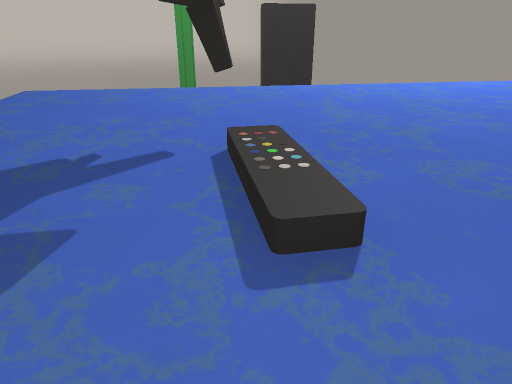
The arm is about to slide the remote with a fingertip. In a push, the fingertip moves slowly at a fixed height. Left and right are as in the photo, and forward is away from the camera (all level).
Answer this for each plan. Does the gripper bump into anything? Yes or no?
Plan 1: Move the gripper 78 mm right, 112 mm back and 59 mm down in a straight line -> Yes
